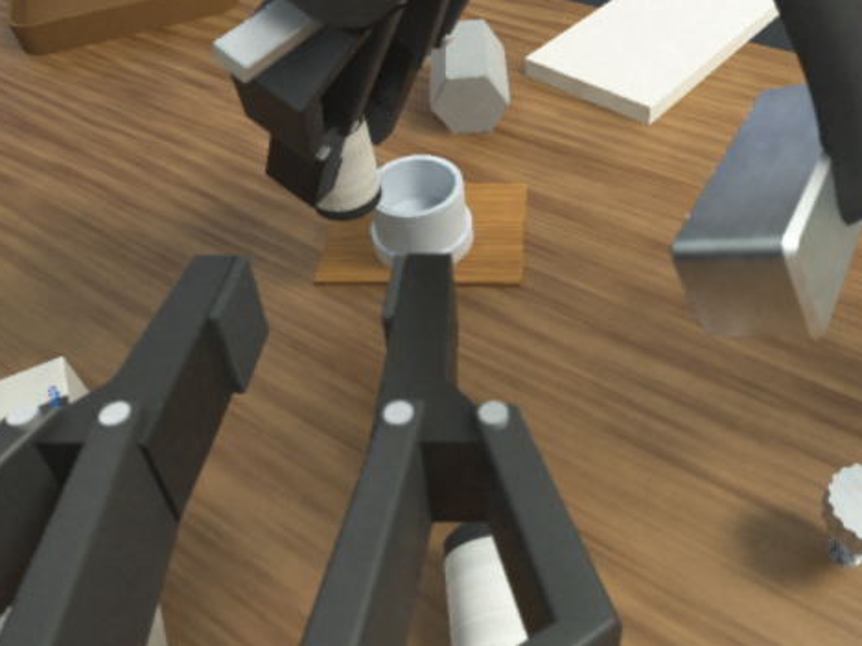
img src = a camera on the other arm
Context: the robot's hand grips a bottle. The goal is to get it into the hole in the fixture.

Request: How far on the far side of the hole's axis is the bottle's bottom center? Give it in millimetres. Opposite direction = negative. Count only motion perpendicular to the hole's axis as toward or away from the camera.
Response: -7.3

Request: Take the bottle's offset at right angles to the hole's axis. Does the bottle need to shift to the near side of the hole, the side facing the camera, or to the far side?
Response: far

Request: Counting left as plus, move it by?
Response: -27.5 mm

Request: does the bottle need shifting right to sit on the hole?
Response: yes

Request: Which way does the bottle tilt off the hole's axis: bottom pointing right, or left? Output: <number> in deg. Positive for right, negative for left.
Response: 1

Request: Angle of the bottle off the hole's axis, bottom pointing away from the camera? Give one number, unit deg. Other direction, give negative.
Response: 1

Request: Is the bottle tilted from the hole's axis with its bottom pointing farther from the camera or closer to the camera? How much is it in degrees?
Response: 1° farther
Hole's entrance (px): (414, 184)
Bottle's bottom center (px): (348, 201)
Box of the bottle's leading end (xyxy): [319, 182, 378, 221]
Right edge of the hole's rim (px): (455, 176)
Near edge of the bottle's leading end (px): (352, 220)
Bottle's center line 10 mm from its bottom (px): (343, 182)
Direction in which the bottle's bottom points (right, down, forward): [0.07, 0.70, 0.71]
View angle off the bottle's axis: 50°
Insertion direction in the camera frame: [0.05, 0.72, 0.70]
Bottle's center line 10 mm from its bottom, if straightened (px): (344, 182)
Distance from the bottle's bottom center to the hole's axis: 28.5 mm
